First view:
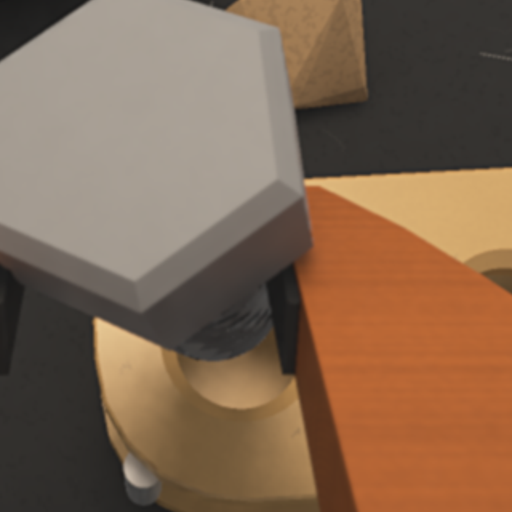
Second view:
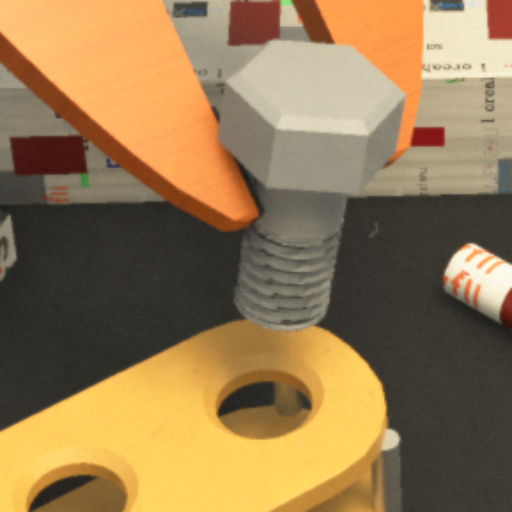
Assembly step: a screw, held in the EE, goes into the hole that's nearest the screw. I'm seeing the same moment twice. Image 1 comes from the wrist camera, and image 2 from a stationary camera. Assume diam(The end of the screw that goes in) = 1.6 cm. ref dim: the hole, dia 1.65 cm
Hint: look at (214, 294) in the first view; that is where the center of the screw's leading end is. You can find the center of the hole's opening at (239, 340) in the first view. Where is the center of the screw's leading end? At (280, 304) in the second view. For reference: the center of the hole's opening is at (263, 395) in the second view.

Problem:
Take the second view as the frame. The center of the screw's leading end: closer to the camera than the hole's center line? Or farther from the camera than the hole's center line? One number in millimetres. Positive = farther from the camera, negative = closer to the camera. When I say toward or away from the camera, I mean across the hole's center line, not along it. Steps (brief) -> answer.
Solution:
The second view: tip at (280, 304), hole at (263, 395)
The first view: tip at (214, 294), hole at (239, 340)
Let g be the gap along the axis, d the offset away from the second view's camera, and s the offset to the right in the second view
s ≈ 3.9 mm
In the second view it looks 14.8 mm out along the axis: 0.7 g + 0.71 d = 14.8
In the first view it looks 4.0 mm out along the axis: 0.27 g - 0.95 d + 0.14 s = 4.0
Solving: g = 19.3 mm, d = 1.8 mm
=> 1.8
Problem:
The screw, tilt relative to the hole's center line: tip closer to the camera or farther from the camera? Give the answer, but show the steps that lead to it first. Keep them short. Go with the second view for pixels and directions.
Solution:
If it were straight, the screw would be seen about 46° from end-on
It's seen about 53° from end-on
Its tail end leans 53 - 46 = 7° farther from the camera, so its tip points closer to the camera
=> Closer
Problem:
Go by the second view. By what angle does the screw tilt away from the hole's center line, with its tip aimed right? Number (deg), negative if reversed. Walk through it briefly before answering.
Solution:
Tip at (280, 304)
30 mm back along its center line: (305, 156)
If it were straight, that would be at (271, 167)
The difference has a component of 34.5 px right
At about 6.3 px/mm, that's 34.5 / 6.3 = 5.5 mm
Its tail end leans asin(5.5 / 30) = 11° that way, so its tip points left
=> -11
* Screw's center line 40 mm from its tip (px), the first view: (139, 148)
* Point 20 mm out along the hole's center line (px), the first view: (253, 292)
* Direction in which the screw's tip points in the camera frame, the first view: [0.21, 0.46, 0.86]
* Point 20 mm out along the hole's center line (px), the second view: (257, 310)
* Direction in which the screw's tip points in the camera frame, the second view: [-0.17, 0.83, 0.53]
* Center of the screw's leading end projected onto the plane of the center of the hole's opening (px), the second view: (285, 385)
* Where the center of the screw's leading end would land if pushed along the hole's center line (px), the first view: (205, 339)
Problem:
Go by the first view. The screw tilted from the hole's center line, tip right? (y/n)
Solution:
Yes
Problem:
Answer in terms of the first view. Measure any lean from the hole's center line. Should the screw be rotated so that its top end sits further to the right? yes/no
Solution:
yes
